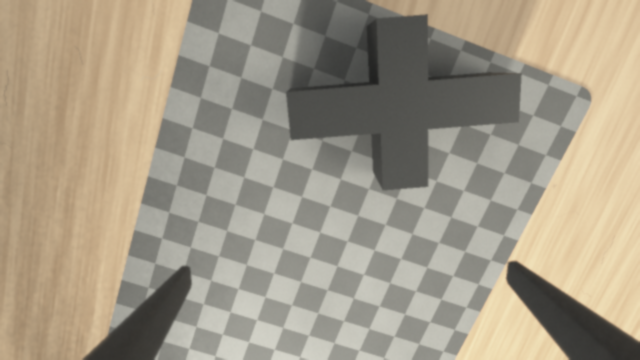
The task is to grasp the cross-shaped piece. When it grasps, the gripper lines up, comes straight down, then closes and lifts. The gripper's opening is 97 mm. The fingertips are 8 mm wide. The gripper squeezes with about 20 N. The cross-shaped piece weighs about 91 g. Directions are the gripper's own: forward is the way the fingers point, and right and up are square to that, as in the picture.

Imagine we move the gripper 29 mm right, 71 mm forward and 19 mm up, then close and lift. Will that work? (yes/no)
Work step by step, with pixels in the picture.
Open fingertips: (294, 162) and (502, 159)
Their height above the table: 23 mm
Way in: clear.
The fingers overlap it by 9 mm from their tips.
Width at the pads: 20 mm
Once gripped, the pads press on it head-on.
Weight: about 91 g
Center of mass: (396, 104), 25 mm horizontally from the middle of where it's gripped
The pads can hold that.
Answer: yes

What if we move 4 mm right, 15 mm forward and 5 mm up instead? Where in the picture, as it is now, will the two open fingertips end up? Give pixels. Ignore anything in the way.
(215, 238) and (500, 234)

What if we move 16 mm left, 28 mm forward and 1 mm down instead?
(171, 242) and (430, 238)

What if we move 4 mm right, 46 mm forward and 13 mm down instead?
(234, 249) and (462, 245)

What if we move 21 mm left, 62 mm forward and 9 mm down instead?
(186, 225) and (396, 222)
